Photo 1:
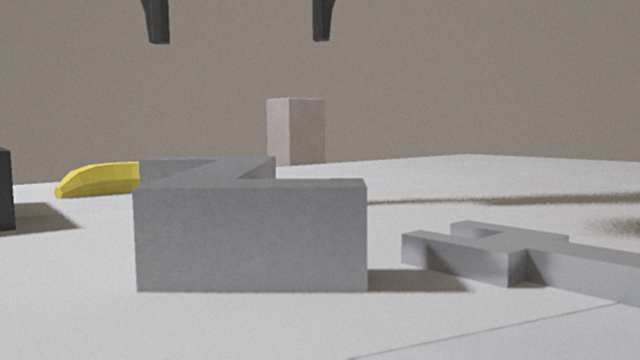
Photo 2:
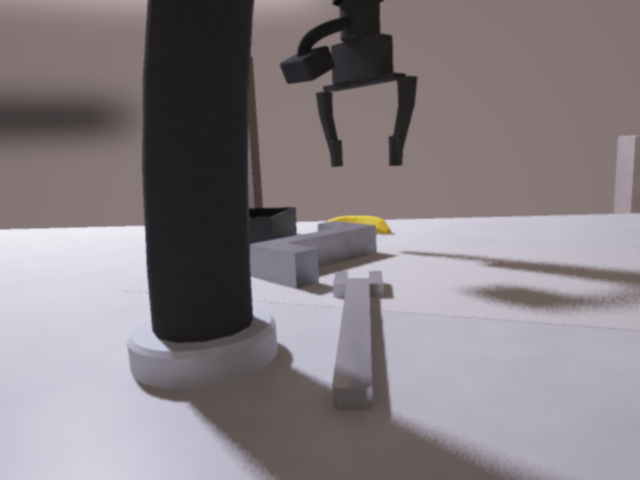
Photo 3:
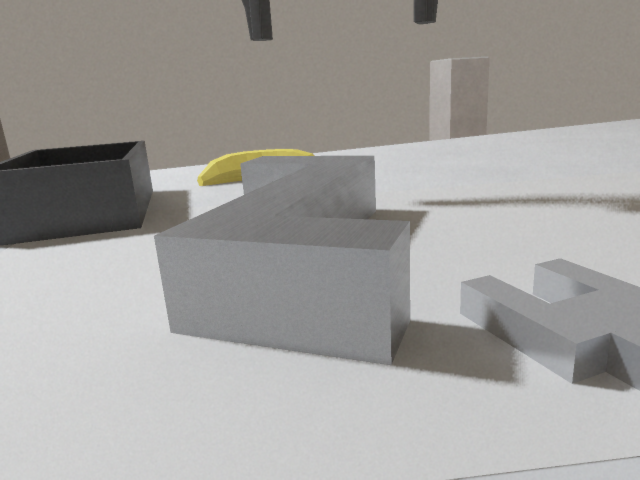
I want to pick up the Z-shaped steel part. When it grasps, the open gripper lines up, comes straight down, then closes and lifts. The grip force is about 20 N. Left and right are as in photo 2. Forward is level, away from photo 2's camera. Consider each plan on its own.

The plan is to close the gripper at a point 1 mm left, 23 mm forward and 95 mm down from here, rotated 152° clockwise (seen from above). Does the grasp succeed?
No

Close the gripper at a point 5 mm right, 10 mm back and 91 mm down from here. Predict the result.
A finger hits the Z-shaped steel part on the way in.

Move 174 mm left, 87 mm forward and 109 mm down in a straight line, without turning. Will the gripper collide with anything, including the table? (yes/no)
yes
